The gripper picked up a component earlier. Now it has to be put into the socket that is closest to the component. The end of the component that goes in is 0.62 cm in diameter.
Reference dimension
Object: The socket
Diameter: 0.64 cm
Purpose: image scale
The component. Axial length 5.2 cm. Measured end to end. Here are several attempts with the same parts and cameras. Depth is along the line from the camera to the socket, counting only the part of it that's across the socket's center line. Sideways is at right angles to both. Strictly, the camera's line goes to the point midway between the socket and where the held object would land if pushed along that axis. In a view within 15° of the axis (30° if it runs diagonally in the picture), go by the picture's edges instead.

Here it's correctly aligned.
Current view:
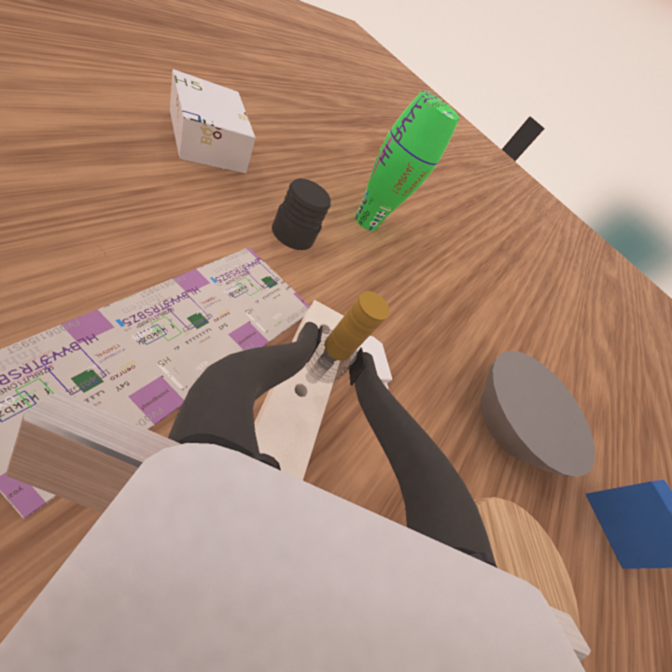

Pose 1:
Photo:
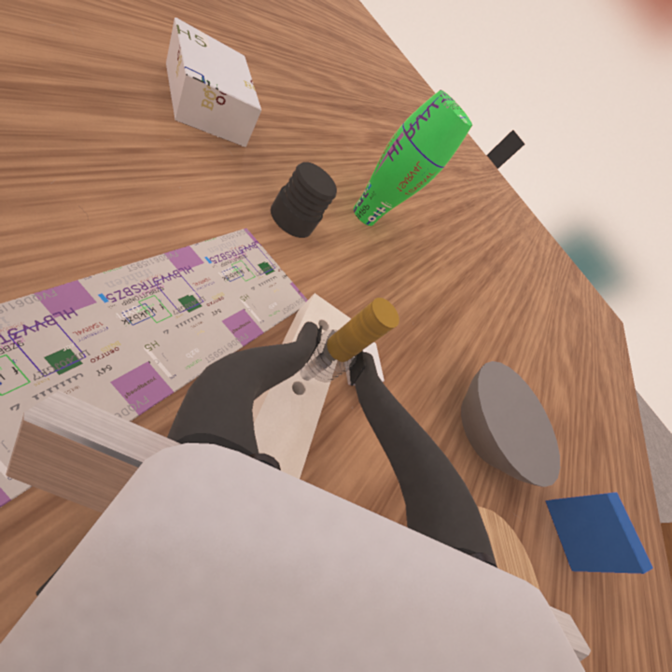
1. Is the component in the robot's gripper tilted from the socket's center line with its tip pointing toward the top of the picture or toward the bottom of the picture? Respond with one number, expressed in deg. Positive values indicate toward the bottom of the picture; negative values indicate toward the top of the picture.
0
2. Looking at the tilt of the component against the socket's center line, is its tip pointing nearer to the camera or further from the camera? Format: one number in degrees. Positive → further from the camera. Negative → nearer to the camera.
0
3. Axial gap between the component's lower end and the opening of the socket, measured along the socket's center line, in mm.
7.3 mm

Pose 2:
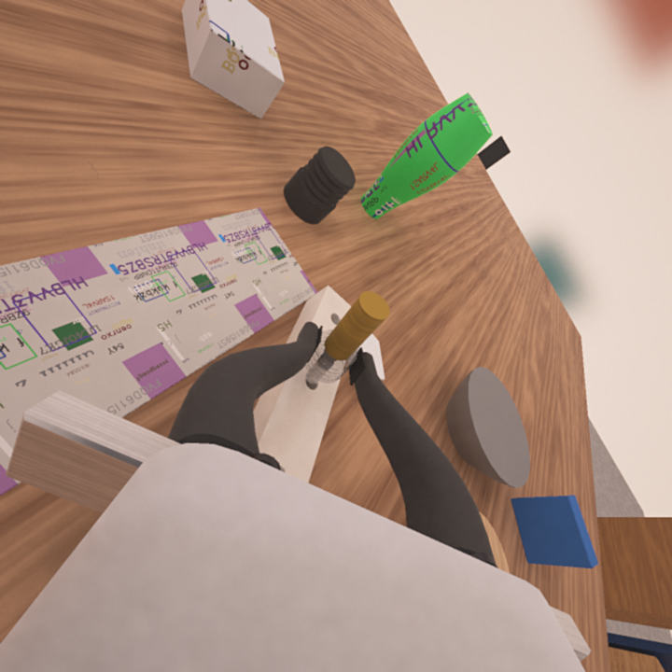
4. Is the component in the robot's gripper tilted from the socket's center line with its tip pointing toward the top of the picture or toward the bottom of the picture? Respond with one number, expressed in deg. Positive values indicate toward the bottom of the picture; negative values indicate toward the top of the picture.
14
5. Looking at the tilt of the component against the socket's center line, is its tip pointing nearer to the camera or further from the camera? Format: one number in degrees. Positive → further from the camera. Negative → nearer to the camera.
10
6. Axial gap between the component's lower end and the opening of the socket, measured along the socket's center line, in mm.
2.0 mm

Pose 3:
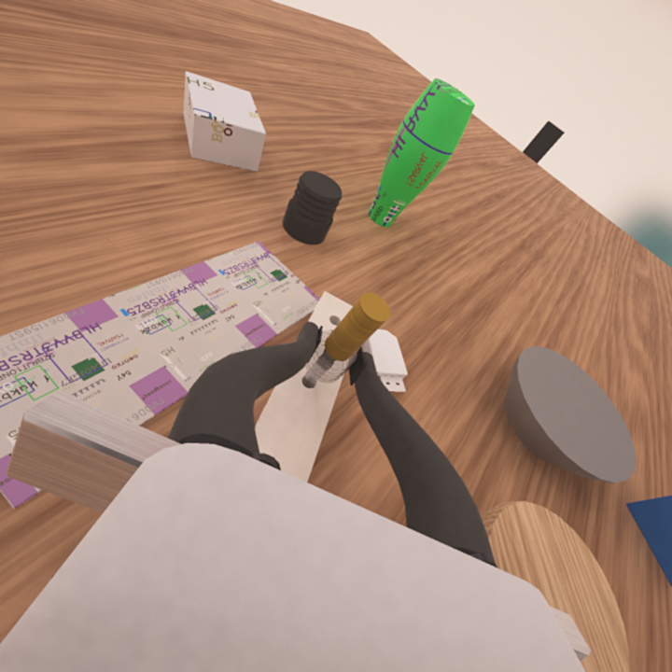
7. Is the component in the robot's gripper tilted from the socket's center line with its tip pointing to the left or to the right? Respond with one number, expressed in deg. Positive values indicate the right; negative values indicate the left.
-4
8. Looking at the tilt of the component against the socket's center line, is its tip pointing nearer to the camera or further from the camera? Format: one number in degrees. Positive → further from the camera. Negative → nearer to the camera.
0
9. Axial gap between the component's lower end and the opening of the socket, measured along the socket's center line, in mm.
1.9 mm

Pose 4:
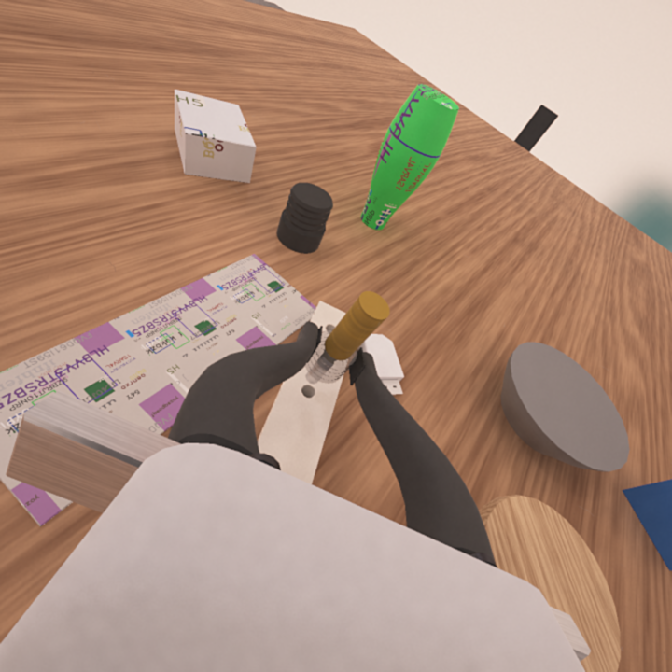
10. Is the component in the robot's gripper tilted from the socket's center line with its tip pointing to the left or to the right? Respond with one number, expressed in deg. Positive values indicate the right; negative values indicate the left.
-5
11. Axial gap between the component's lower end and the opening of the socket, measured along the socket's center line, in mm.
10.6 mm

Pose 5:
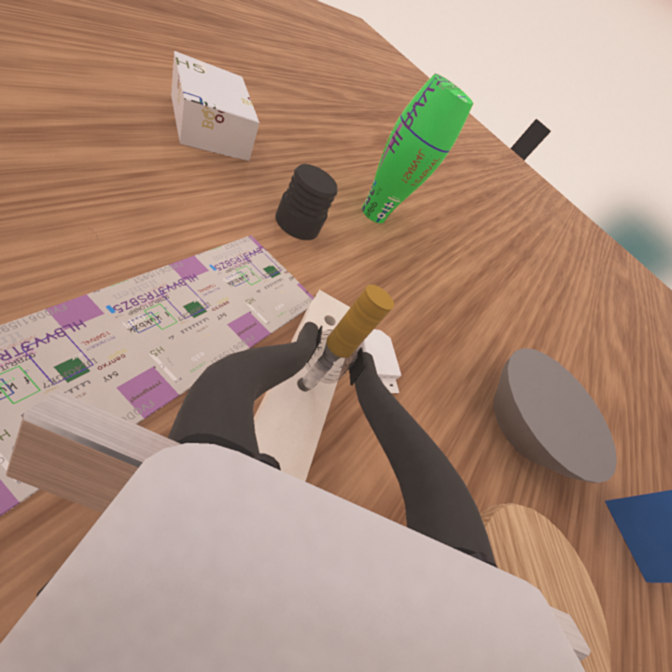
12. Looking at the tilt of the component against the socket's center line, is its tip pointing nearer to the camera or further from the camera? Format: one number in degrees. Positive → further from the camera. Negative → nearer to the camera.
-9
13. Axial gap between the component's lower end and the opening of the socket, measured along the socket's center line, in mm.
2.0 mm

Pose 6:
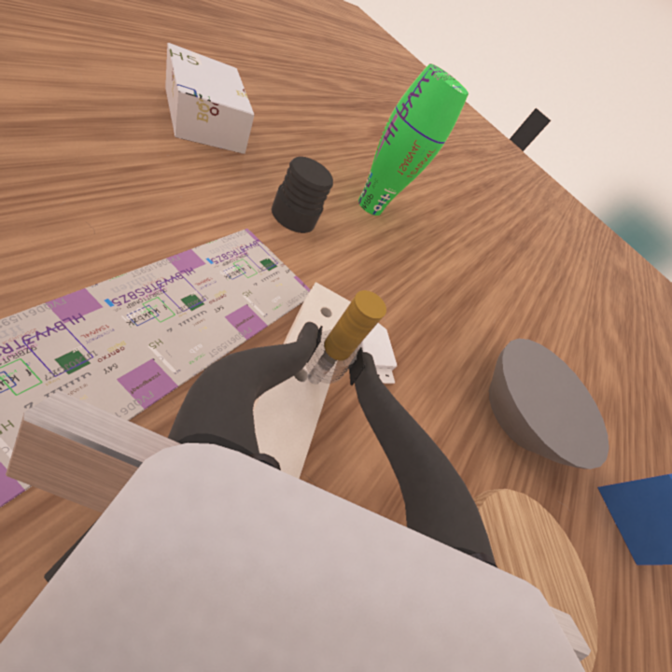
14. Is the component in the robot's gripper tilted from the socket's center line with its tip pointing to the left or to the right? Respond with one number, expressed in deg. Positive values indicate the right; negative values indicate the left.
2
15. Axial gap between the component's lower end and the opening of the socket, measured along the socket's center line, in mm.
1.9 mm

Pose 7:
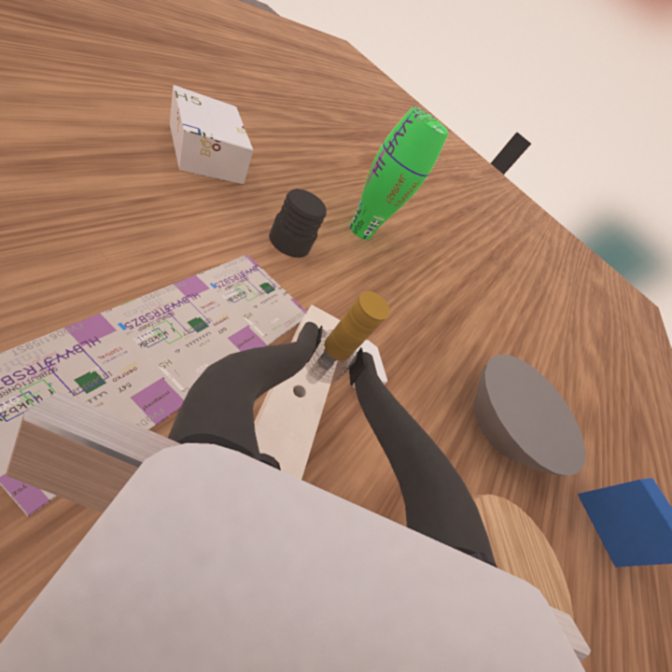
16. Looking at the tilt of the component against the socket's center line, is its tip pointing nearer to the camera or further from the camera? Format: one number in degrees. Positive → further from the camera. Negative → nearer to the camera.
2
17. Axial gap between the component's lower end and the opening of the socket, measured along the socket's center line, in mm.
16.9 mm
